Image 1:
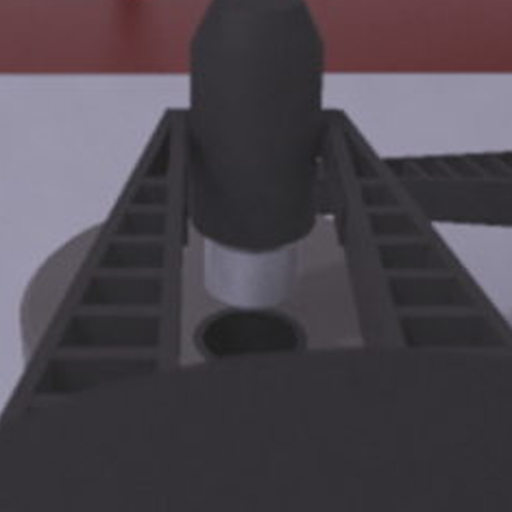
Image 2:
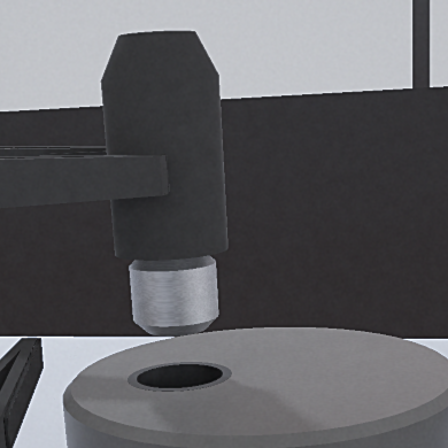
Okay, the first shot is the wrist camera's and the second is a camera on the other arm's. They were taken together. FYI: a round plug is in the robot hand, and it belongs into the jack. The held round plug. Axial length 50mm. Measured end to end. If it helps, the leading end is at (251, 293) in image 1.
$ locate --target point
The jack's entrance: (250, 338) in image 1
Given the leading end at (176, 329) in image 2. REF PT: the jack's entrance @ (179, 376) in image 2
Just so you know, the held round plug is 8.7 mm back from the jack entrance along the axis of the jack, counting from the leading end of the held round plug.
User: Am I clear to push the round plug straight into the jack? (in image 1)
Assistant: Yes. It's lined up and straight, so push it straight in.

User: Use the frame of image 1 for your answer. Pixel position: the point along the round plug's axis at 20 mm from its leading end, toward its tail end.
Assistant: (253, 182)

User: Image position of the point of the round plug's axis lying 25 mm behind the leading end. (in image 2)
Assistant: (167, 187)

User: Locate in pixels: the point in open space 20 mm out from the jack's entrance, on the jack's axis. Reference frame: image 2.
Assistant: (172, 266)

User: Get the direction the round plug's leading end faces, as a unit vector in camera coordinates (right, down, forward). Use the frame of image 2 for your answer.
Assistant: [0.05, 0.97, 0.25]

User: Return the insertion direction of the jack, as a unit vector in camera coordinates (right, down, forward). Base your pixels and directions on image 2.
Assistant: [0.05, 0.97, 0.25]

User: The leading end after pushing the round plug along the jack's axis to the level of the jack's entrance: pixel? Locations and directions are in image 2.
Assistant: (180, 375)

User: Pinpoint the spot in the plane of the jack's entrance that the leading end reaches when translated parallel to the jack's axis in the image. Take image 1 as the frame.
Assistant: (249, 337)
